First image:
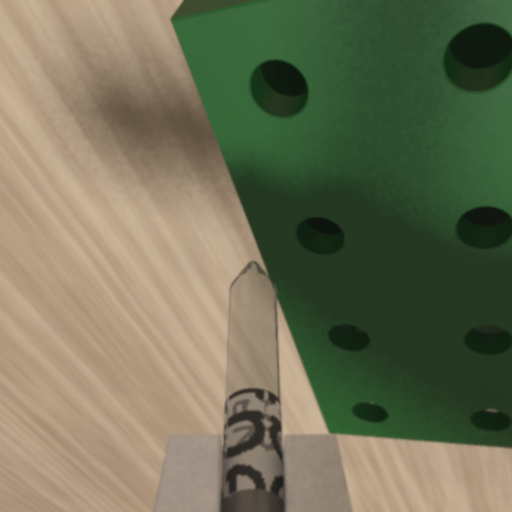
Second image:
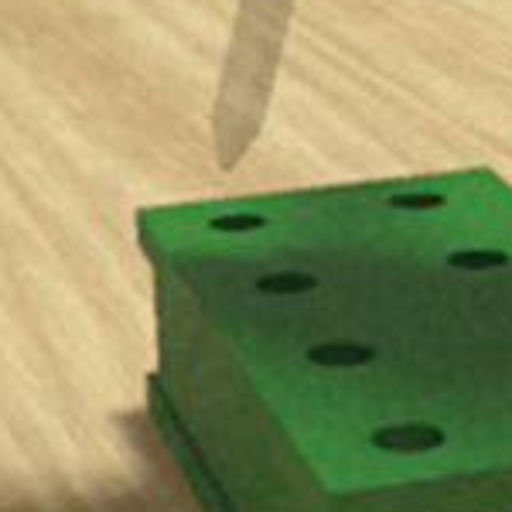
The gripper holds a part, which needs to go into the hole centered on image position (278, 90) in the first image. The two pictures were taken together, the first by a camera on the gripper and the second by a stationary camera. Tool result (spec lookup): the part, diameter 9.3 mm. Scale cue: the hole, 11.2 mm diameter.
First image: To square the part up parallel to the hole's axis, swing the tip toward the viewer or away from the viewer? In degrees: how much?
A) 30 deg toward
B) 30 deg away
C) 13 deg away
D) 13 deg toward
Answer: D

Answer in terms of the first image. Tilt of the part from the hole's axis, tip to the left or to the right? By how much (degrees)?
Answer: Left, 13 deg

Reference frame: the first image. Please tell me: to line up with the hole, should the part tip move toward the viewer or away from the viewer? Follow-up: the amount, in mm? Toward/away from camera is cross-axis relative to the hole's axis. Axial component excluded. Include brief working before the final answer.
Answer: The first image: tip at [252, 265], hole at [278, 90]
The second image: tip at [224, 168], hole at [237, 221]
Let g be the gap along the axis, d the offset away from the first image's camera, and s the offset to the right in the first image
s ≈ 8.9 mm
In the first image it looks 31.3 mm out along the axis: 0.56 g + 0.83 d - 0.05 s = 31.3
In the second image it looks 9.5 mm out along the axis: 0.95 g - 0.29 d - 0.13 s = 9.5
Solving: g = 19.0 mm, d = 25.4 mm
Answer: Toward, 25.4 mm
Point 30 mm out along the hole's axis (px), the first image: [230, 192]
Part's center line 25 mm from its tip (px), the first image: [252, 351]
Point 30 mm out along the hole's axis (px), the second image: [230, 68]
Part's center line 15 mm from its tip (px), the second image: [245, 86]
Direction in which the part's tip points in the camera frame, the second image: [-0.25, 0.96, 0.16]
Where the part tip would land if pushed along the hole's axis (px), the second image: [229, 270]
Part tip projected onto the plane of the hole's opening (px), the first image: [276, 205]

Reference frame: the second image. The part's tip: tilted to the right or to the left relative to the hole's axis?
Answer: Left

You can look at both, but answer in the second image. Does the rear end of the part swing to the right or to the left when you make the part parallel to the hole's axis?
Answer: Left
